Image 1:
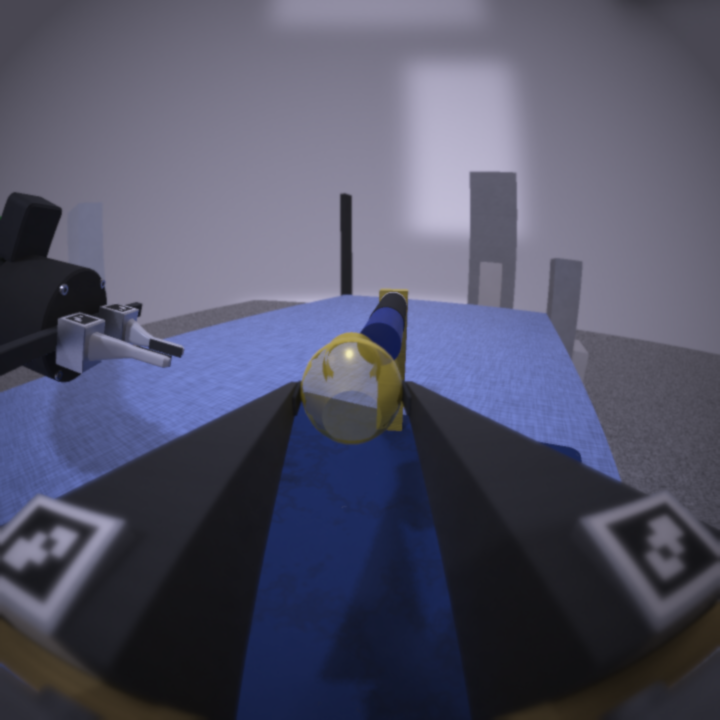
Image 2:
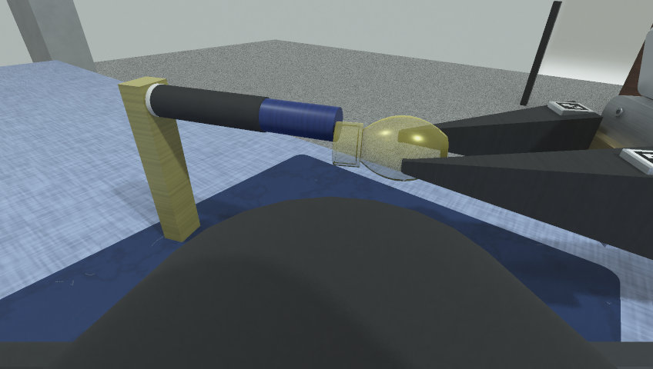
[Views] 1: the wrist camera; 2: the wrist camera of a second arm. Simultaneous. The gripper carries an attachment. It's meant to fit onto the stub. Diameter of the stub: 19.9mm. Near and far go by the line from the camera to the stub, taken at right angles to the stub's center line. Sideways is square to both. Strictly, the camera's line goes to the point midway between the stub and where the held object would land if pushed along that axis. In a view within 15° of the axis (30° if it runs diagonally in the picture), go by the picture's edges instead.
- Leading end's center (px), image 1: [351, 358]
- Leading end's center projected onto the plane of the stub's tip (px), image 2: [331, 142]
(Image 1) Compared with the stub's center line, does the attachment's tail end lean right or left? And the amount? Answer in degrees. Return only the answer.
9° right
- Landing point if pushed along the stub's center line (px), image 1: [352, 356]
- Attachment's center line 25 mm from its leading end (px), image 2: [381, 147]
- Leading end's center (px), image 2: [335, 143]
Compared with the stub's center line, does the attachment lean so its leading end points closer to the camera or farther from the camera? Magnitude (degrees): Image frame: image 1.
4° farther
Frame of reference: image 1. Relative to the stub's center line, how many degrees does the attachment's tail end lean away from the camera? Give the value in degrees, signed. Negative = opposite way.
-4
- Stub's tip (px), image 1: [379, 344]
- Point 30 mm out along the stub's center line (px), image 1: [371, 365]
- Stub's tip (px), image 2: [338, 124]
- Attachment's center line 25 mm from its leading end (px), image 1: [351, 377]
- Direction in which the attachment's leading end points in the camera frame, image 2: [-0.99, -0.09, 0.11]
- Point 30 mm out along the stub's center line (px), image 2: [390, 132]
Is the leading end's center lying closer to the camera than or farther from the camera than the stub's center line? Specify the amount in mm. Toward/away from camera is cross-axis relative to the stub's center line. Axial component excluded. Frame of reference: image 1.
10.7 mm farther
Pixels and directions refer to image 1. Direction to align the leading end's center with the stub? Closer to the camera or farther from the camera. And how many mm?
10.7 mm closer
